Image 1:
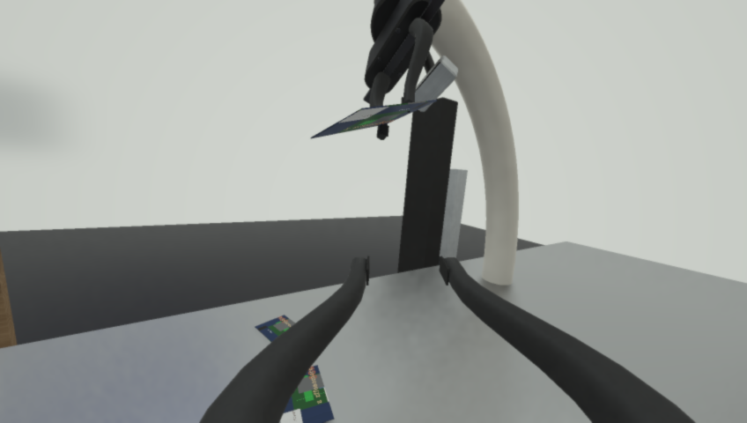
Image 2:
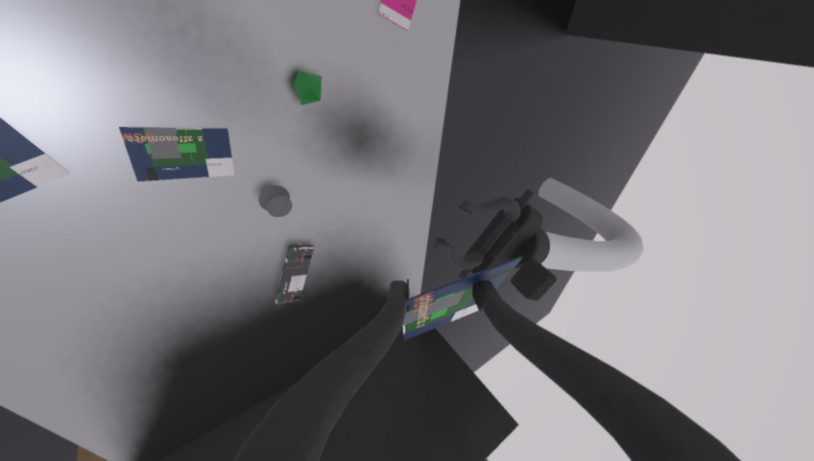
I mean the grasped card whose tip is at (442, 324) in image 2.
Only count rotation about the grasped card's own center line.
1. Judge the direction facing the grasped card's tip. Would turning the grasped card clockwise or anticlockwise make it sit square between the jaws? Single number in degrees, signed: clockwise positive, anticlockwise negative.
-21

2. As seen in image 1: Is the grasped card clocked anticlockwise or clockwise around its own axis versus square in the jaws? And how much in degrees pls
21° clockwise

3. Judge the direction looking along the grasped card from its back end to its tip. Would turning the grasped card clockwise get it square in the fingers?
yes
